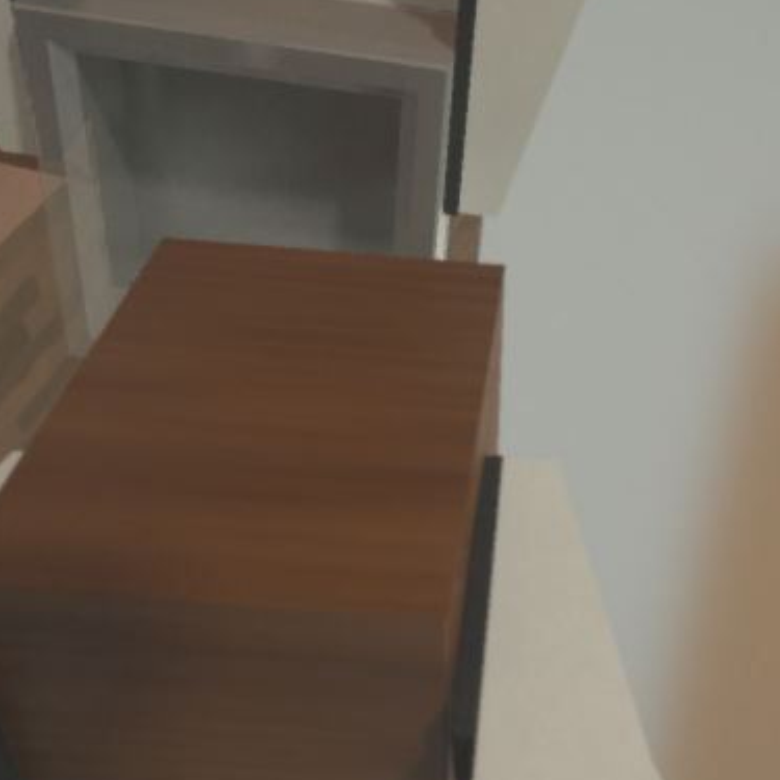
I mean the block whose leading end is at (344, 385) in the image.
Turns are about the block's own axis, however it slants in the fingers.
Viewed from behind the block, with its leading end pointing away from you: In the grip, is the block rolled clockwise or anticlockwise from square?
clockwise

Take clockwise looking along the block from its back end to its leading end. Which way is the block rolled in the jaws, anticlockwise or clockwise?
clockwise

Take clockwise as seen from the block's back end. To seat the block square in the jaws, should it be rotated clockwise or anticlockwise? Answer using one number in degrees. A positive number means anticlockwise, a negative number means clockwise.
3

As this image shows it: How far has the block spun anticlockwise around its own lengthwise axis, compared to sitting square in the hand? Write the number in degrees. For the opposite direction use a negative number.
-3
